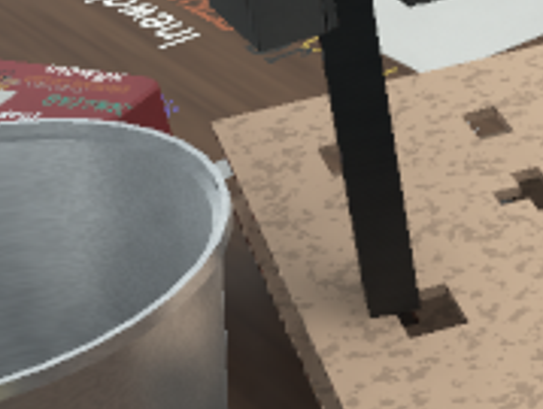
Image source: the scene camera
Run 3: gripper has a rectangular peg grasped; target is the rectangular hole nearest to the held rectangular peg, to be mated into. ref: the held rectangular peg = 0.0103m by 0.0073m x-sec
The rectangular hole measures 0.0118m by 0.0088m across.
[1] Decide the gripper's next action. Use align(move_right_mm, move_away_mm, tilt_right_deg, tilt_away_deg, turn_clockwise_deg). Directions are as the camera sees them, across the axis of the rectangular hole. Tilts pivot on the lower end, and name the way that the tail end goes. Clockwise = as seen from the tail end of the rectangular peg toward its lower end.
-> align(4.8, -3.9, -1, -3, -8)
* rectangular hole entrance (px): (427, 310)
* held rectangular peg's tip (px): (391, 298)
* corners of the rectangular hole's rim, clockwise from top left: (387, 298), (445, 283), (469, 322), (409, 338)
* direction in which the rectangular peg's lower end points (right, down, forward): [0.08, 0.83, 0.56]
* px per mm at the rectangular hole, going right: 7.1
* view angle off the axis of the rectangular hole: 58.1°
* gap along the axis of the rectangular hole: 0.5 mm
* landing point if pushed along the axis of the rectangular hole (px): (392, 301)
